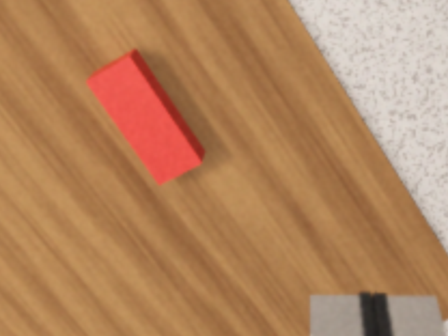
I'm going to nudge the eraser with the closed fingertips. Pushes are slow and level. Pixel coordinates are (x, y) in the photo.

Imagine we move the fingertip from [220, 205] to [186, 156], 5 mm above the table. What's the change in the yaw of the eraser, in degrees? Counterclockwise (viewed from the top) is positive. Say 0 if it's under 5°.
0
